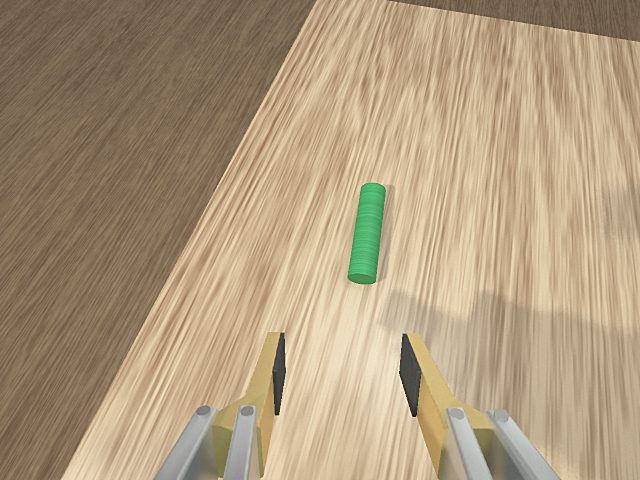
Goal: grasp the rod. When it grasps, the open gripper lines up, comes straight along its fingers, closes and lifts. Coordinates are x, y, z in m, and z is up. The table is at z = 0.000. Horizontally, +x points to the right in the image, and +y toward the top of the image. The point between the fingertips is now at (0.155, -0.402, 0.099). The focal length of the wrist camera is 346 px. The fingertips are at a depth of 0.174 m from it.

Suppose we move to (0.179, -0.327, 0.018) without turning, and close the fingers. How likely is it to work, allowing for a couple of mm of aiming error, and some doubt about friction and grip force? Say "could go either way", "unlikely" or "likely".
could go either way
